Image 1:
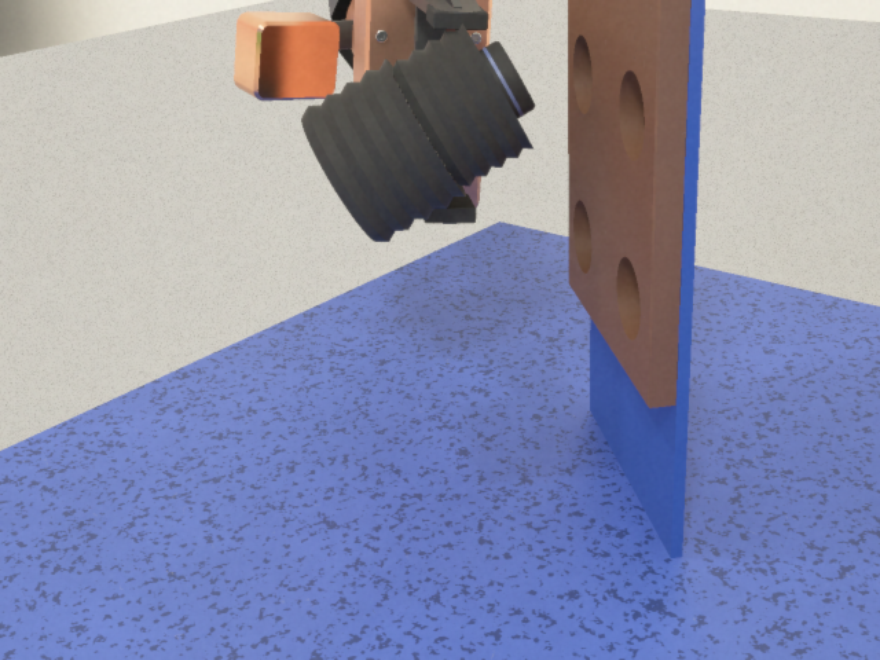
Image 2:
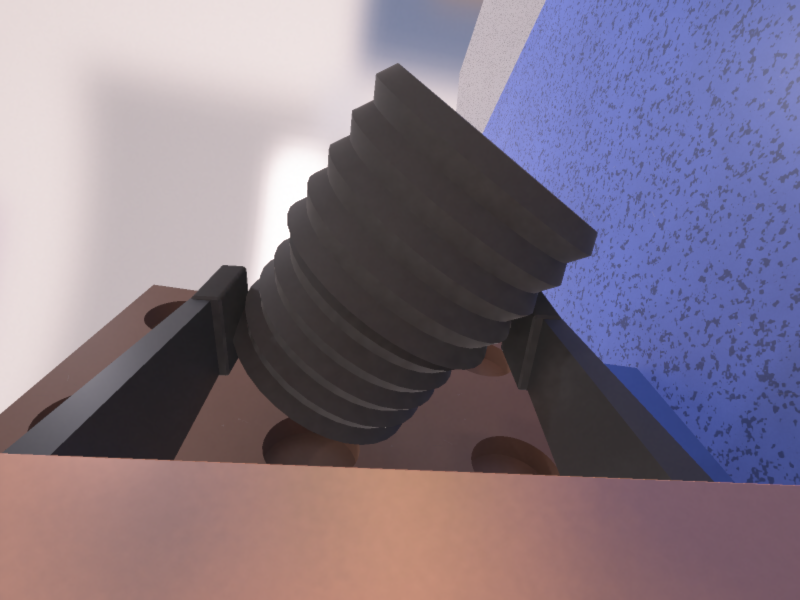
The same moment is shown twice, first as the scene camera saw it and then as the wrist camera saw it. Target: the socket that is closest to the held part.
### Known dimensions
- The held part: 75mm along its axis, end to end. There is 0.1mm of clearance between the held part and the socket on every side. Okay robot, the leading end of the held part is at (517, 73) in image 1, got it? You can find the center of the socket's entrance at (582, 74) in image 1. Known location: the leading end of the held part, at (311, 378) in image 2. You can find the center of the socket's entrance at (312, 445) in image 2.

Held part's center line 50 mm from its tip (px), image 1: (399, 144)
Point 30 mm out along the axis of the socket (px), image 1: (501, 81)
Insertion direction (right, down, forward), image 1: [0.99, -0.10, 0.10]
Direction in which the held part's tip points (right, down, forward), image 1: [0.86, -0.49, -0.13]
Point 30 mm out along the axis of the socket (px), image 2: (321, 361)
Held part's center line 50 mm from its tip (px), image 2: (424, 240)
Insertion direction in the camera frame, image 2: [-0.17, 0.89, 0.43]
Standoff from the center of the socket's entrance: 24 mm
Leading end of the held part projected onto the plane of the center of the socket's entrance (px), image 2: (304, 444)
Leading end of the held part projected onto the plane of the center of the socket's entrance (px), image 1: (582, 68)
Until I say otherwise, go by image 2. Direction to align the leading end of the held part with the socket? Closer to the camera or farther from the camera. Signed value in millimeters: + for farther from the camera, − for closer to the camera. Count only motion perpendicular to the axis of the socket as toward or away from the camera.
0
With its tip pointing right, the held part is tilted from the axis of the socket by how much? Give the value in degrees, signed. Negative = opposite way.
-27
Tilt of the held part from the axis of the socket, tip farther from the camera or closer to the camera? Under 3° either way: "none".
Farther
